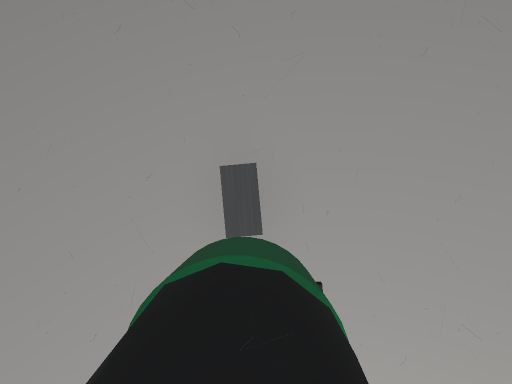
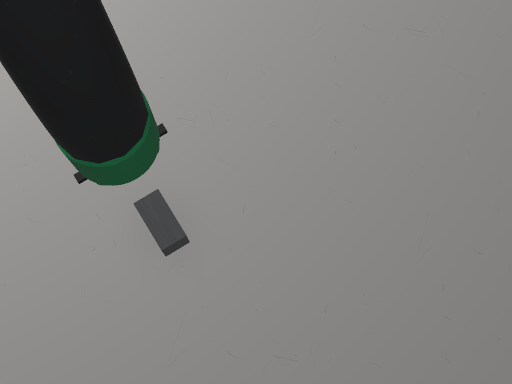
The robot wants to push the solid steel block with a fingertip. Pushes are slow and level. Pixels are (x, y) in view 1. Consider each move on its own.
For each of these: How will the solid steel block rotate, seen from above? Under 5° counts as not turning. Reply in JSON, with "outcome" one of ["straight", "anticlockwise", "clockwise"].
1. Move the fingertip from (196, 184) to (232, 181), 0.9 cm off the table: {"outcome": "clockwise"}
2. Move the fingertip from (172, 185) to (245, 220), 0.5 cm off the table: {"outcome": "anticlockwise"}
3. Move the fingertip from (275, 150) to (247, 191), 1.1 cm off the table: {"outcome": "anticlockwise"}
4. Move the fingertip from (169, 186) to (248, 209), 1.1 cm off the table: {"outcome": "anticlockwise"}
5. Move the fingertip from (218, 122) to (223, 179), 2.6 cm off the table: {"outcome": "anticlockwise"}
